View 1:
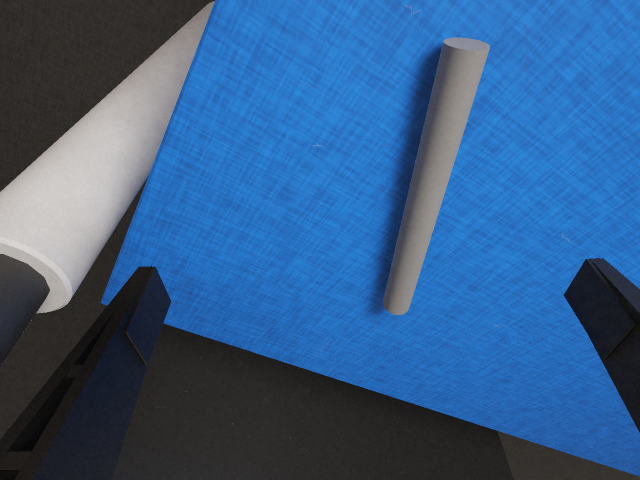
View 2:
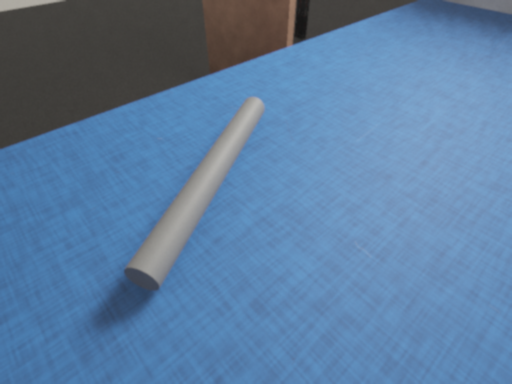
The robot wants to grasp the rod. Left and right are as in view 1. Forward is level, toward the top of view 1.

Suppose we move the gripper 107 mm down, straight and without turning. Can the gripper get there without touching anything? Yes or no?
Yes

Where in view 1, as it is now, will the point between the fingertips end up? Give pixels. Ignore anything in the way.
(345, 108)

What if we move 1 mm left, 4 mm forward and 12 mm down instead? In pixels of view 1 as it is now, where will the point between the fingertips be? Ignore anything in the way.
(360, 239)

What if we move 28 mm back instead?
(359, 343)

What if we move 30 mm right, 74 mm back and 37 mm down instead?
(412, 330)
